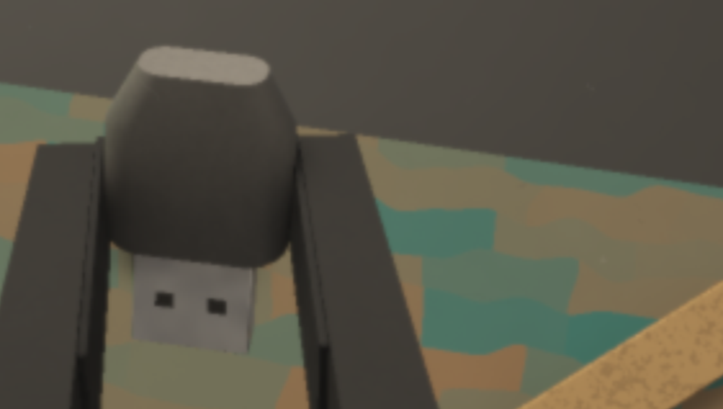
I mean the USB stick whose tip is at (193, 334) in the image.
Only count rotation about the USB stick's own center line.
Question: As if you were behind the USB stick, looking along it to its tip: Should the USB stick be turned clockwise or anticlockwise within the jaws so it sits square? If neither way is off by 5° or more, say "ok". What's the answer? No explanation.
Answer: anticlockwise

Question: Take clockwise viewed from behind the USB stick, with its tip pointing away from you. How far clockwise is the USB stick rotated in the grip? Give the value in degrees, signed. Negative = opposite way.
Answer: +11
